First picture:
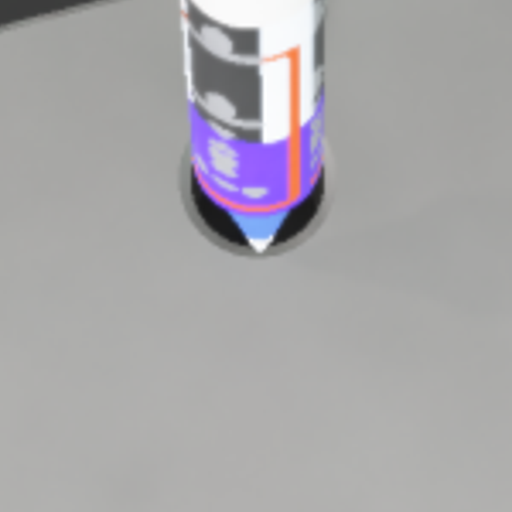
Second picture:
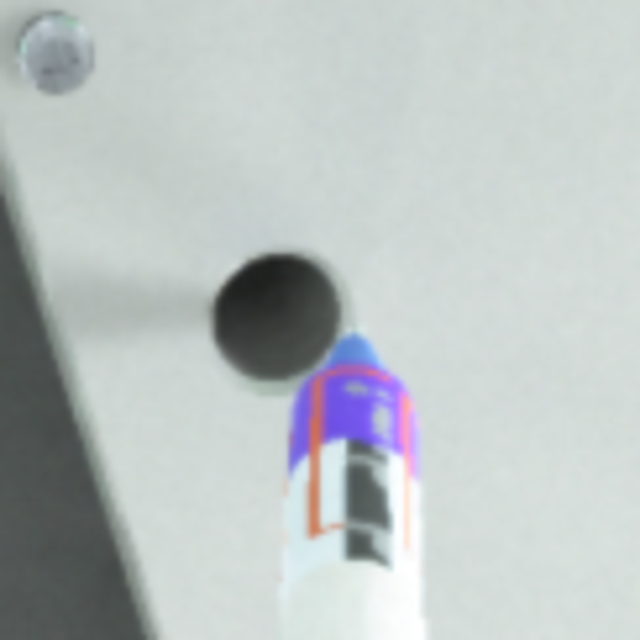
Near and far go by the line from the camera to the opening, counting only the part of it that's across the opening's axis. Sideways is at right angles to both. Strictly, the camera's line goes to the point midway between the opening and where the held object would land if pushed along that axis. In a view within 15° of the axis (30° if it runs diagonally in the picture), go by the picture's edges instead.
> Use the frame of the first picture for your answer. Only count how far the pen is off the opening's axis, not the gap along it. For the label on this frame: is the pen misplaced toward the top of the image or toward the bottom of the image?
Bottom
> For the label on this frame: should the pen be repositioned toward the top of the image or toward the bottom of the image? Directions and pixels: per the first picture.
Top
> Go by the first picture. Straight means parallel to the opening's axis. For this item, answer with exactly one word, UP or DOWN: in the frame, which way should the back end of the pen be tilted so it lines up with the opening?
DOWN
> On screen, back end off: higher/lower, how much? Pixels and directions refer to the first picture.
Higher, 14°
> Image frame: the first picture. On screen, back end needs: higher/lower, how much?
Lower, 14°
